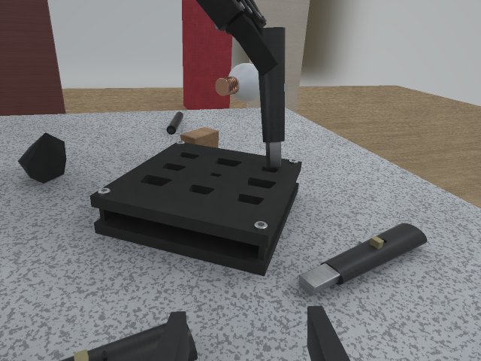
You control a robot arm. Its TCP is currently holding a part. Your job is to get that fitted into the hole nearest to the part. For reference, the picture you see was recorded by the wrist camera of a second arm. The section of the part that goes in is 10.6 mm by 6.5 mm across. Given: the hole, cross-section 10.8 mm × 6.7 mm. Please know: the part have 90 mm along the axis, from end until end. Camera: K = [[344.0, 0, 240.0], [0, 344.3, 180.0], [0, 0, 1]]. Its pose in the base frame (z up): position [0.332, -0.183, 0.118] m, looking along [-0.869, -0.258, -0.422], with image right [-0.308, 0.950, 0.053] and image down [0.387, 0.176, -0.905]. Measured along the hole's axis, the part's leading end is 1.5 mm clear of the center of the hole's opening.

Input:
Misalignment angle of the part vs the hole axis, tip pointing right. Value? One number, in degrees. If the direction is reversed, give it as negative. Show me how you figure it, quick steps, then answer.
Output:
Tip at [274, 166]
50 mm back along its center line: [272, 93]
If it were straight, that would be at [281, 94]
The difference has a component of 9.8 px left
At about 1.53 px/mm, that's 9.8 / 1.53 = 6.4 mm
Its tail end leans asin(6.4 / 50) = 7° that way, so its tip points right
Answer: +7

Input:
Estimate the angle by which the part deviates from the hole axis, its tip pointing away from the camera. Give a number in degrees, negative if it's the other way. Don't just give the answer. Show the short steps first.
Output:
If it were straight, the part would be seen about 68° from end-on
It's seen about 76° from end-on
Its tail end leans 76 - 68 = 8° away from the camera, so its tip points towards the camera
Answer: -8

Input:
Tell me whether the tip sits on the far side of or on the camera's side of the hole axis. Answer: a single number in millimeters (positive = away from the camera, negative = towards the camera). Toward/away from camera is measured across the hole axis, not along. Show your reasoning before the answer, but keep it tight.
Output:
Tip at [274, 166], hole at [269, 169]
Gap along the axis ≈ 1.5 mm
Pushed straight in, it lands at [274, 168]
Its miss has a component of 1.9 px away from the camera
Scale that way ≈ 0.55 px/mm
Offset = 1.9 / 0.55 = 3.5 mm
Answer: +3.5

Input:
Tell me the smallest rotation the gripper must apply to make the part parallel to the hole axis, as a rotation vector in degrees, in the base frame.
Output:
[-9, 6, 0]

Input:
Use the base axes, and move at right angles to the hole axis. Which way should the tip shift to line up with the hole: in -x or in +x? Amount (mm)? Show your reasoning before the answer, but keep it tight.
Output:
Move right ≈ -3.4 mm, along [-0.19, 0.98, 0.00]
Move away from the camera ≈ -3.5 mm, along [-0.98, -0.19, 0.00]
x: -3.4 × -0.19 + -3.5 × -0.98 = 4.1 mm
Answer: +x, 4.1 mm

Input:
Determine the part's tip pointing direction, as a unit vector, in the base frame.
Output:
[0.11, 0.15, -0.98]

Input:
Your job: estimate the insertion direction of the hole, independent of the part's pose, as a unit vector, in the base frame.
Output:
[0.00, 0.00, -1.00]
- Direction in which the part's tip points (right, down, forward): [0.06, 0.96, 0.28]
